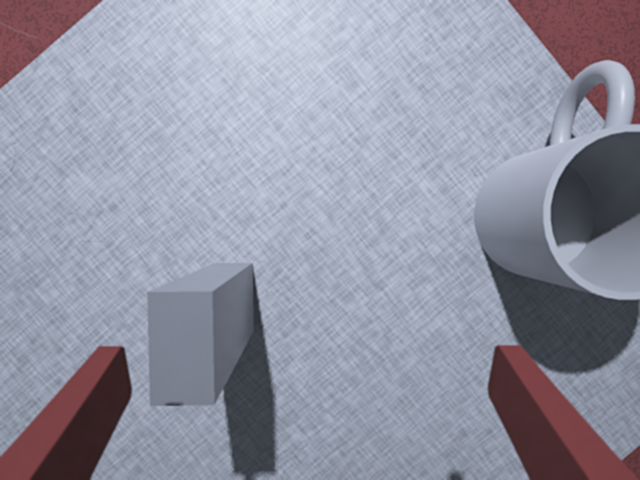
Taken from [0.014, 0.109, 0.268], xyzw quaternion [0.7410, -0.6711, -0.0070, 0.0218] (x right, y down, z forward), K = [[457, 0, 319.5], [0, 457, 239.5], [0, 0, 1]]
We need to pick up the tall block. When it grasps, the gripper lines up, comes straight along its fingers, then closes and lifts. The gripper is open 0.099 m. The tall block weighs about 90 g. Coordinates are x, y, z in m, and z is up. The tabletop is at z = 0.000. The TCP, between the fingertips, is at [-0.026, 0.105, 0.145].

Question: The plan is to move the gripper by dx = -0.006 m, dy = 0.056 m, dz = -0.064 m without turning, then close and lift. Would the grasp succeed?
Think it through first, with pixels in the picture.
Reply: Open fingertips: [52, 319] and [294, 319]
Their height above the table: 0.081 m
Way in: clear.
The fingers overlap it by 0.033 m from their tips.
Width at the pads: 0.025 m
Once gripped, the pads press on it head-on.
Weight: about 90 g
Center of mass: [214, 316]
The pads can hold that.
Answer: Yes

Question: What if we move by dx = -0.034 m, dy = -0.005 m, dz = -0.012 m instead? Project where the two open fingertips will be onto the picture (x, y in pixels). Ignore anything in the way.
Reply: [153, 468] and [479, 465]

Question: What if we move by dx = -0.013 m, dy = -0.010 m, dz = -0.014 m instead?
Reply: [176, 400] and [500, 398]

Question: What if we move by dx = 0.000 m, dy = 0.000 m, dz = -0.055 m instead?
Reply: [184, 323] and [436, 322]

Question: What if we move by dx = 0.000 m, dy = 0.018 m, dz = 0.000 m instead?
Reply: [62, 362] and [427, 361]

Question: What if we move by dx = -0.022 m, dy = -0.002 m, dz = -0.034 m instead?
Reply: [169, 398] and [452, 397]

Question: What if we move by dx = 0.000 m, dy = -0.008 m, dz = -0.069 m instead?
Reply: [213, 317] and [447, 317]

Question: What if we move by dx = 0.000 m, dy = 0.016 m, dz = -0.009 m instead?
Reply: [86, 353] and [425, 352]
